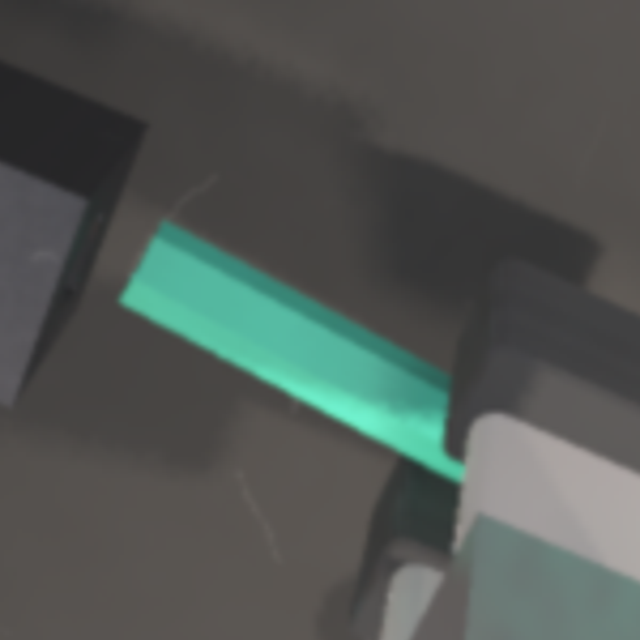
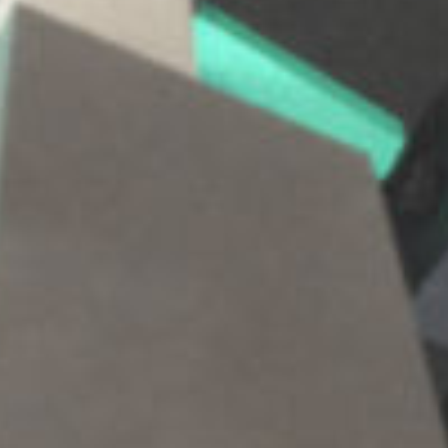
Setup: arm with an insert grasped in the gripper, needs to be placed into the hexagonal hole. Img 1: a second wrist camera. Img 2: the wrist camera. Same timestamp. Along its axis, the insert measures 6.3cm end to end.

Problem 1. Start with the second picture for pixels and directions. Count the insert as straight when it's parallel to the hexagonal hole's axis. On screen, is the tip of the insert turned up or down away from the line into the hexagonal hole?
down

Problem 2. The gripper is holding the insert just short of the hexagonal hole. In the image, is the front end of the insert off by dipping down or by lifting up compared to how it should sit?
down

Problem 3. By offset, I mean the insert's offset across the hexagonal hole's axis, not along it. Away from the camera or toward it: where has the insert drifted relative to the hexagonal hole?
Away from it

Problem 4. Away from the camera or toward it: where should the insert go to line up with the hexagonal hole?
Toward it

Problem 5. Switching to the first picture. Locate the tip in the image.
(141, 260)

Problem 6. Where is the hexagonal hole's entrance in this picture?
(81, 260)

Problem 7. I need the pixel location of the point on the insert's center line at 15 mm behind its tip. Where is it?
(307, 349)

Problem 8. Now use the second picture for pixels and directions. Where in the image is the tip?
(381, 154)

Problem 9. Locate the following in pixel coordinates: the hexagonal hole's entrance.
(425, 192)

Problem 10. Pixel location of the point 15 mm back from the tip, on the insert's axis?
(253, 77)

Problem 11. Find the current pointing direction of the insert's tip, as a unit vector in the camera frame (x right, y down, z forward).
[0.84, 0.50, 0.18]

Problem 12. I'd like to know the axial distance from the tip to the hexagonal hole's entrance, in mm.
4.0

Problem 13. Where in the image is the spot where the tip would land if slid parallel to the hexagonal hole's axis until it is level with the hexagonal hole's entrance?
(417, 170)

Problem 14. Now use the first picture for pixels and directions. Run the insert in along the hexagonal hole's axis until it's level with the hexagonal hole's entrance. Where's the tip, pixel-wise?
(95, 240)
